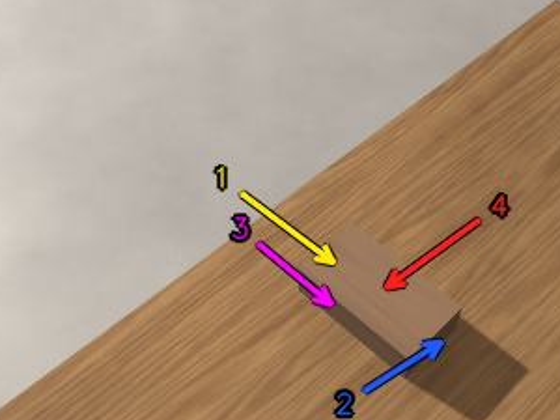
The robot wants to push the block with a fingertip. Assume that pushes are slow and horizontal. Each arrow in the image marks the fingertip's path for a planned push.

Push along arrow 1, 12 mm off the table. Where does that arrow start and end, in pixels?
From [242, 194] to [332, 261]

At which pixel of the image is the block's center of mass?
[377, 298]

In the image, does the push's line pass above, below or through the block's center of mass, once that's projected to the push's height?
Through it

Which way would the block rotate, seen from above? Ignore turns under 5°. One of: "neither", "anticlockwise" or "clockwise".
neither
